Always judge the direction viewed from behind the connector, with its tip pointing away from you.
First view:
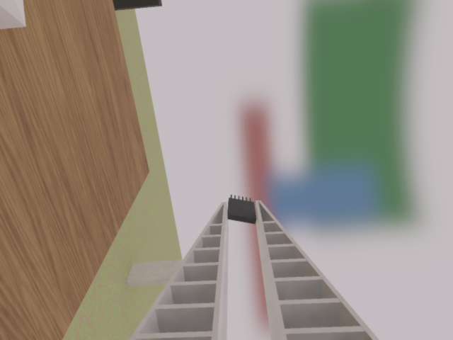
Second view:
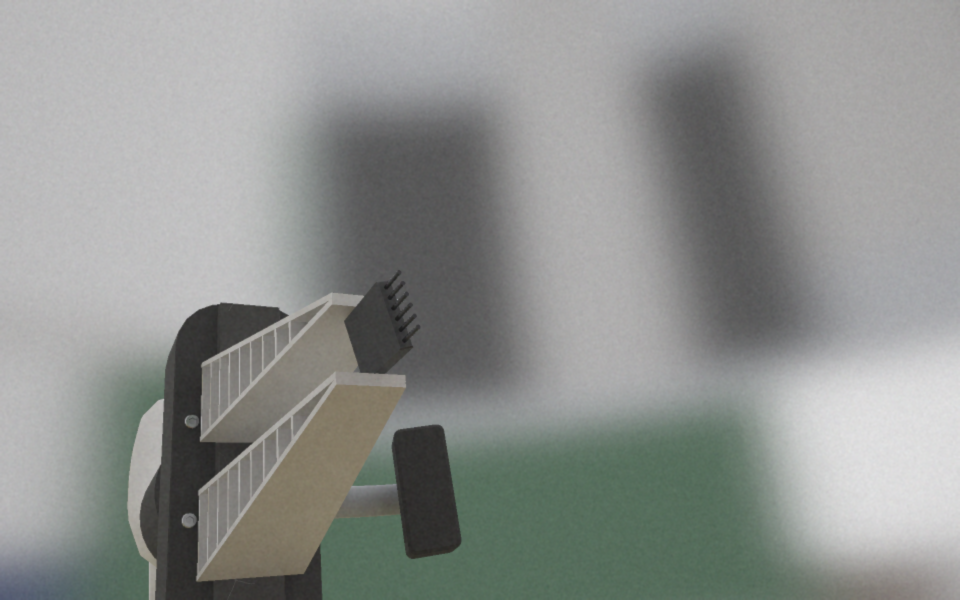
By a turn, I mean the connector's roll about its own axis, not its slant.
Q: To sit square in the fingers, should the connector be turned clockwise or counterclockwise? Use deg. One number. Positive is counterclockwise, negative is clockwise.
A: 15
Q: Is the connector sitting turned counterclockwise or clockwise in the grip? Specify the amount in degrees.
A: 15° clockwise
